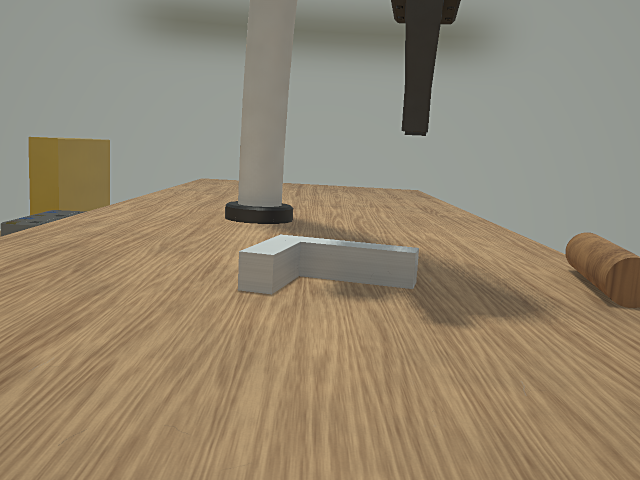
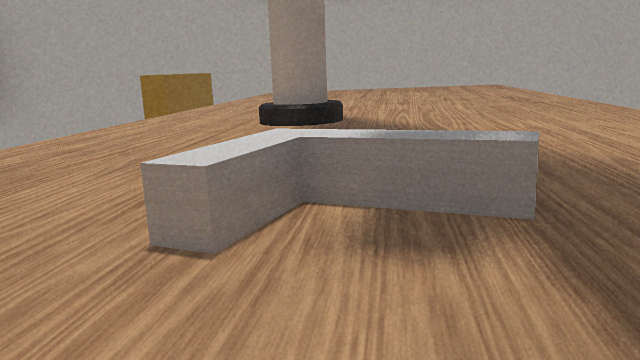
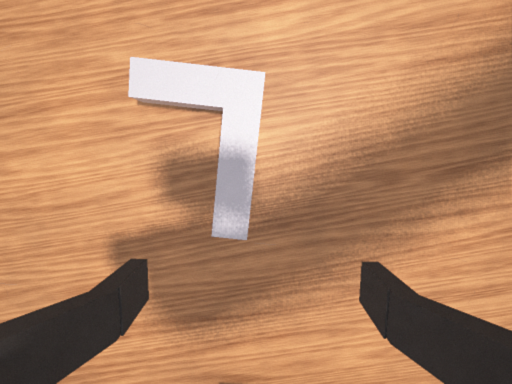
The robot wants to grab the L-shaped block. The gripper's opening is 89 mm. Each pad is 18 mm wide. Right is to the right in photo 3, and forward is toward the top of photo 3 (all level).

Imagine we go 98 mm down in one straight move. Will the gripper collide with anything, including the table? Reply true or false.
false
